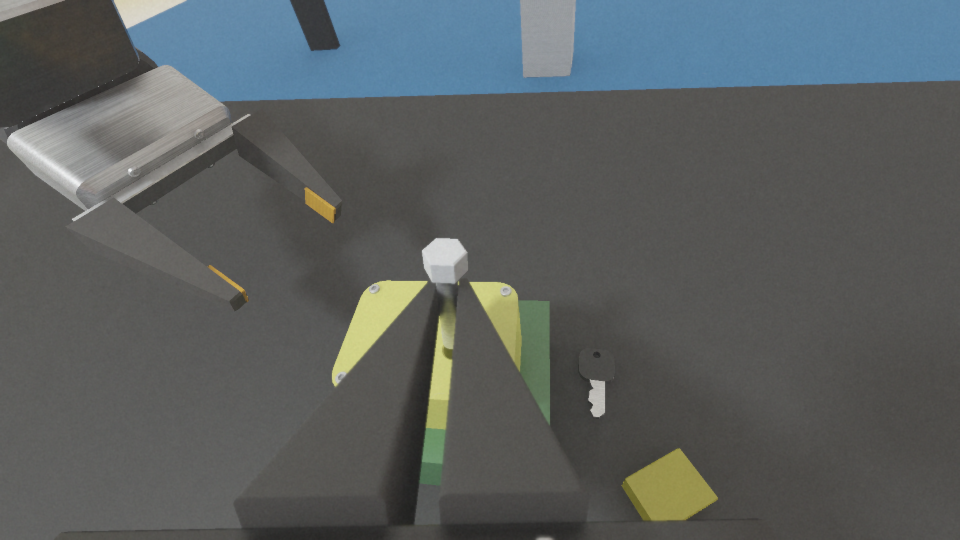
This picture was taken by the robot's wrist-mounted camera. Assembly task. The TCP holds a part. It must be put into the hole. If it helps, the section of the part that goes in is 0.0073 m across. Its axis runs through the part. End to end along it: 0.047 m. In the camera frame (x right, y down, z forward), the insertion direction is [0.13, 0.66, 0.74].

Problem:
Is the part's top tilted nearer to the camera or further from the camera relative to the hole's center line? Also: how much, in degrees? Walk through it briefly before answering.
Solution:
If it were straight, the part would be seen about 32° from end-on
It's seen about 35° from end-on
Its top leans 35 - 32 = 3° further from the camera, so its lower end points nearer to the camera
Final answer: further, 3°
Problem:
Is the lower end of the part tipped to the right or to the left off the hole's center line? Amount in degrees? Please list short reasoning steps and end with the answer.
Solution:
Lower end at [452, 342]
30 mm back along its center line: [447, 288]
If it were straight, that would be at [436, 294]
The difference has a component of 12.9 px to the right
At about 3.07 px/mm, that's 12.9 / 3.07 = 4.2 mm
Its top leans asin(4.2 / 30) = 8° that way, so its lower end points to the left
Final answer: left, 8°
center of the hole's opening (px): [454, 348]
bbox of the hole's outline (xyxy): [443, 338, 466, 359]
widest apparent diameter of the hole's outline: 23 px
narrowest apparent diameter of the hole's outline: 20 px
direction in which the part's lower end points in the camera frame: [0.01, 0.73, 0.69]
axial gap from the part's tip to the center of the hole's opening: 5.0 mm
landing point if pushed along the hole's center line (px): [454, 348]
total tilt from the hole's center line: 8°
